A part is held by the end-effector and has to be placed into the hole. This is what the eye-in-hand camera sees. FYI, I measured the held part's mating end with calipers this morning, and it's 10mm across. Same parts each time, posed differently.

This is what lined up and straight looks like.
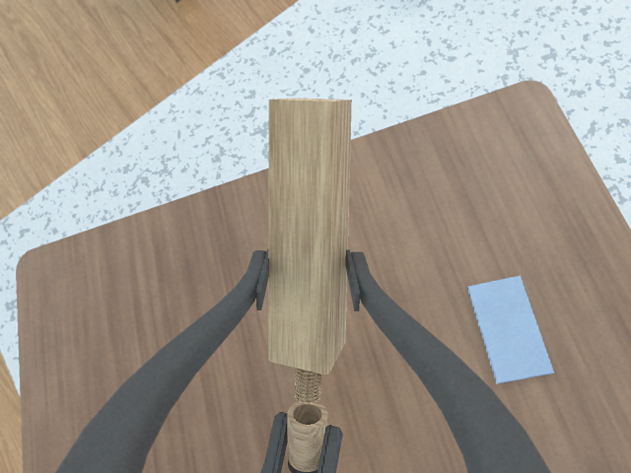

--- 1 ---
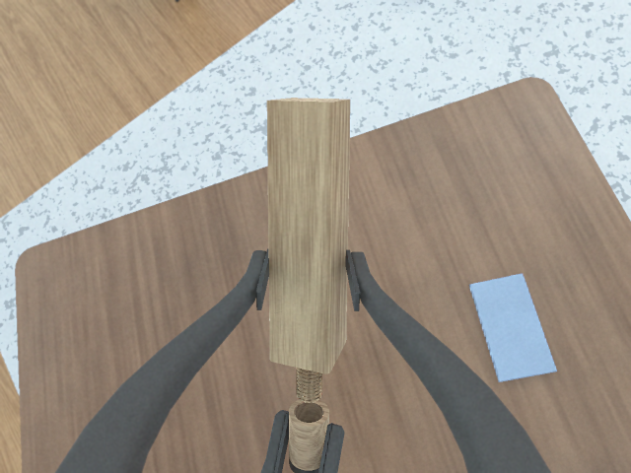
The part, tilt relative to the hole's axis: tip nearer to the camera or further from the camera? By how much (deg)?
further, 1°
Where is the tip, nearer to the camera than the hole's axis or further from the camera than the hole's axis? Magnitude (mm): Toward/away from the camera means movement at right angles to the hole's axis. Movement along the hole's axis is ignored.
further, 1.9 mm

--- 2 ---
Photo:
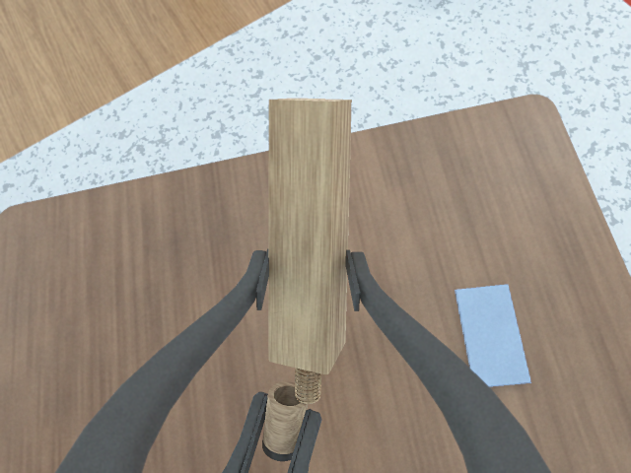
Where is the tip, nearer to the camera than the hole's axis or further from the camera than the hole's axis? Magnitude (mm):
further, 0.5 mm

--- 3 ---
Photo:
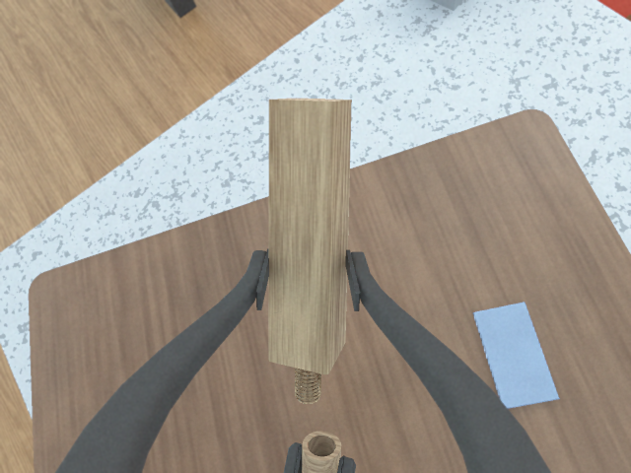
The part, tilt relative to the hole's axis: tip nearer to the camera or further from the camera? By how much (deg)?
further, 1°
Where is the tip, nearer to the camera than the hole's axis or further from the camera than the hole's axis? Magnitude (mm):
nearer, 0.3 mm

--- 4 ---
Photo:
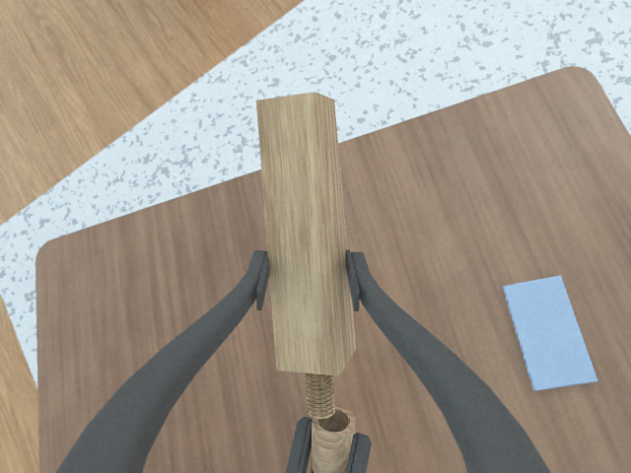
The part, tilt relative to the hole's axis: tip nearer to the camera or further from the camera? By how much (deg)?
nearer, 11°
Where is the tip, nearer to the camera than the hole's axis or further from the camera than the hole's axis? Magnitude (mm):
further, 0.1 mm

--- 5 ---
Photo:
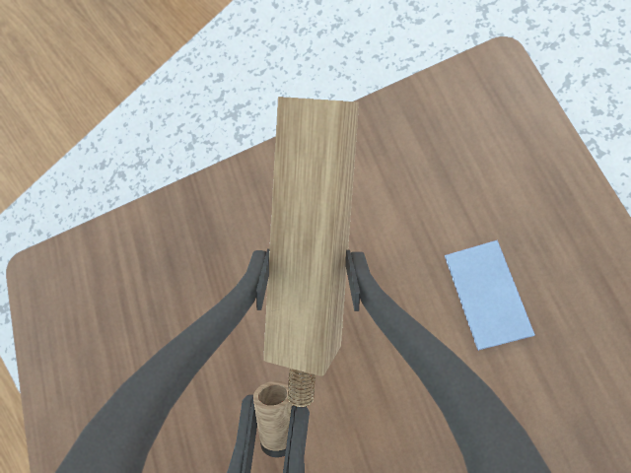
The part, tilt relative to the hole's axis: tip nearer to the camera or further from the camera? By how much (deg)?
nearer, 4°
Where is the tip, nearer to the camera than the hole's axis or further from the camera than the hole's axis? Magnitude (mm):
nearer, 7.4 mm

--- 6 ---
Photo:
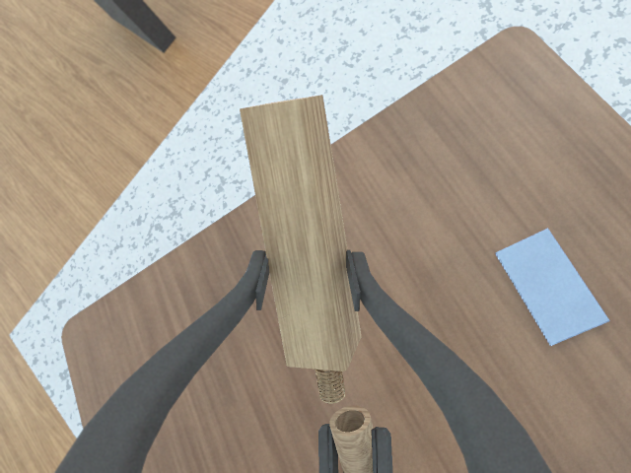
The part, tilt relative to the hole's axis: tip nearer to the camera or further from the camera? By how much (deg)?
further, 1°
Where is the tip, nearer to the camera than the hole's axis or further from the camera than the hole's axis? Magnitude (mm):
further, 4.9 mm

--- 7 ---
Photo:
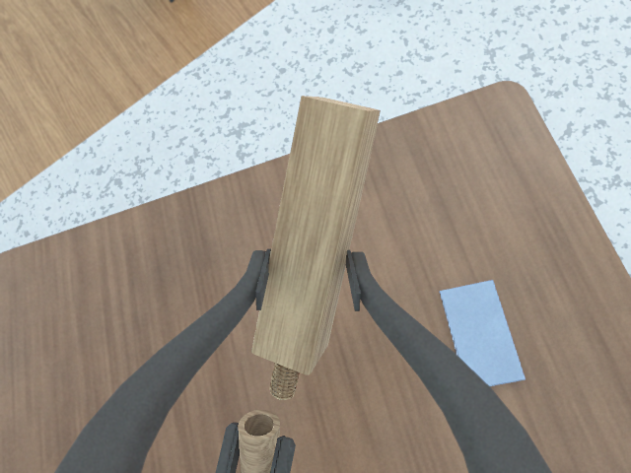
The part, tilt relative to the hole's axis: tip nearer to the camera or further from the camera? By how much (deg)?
further, 2°
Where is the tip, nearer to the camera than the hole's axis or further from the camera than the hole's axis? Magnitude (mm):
further, 5.6 mm
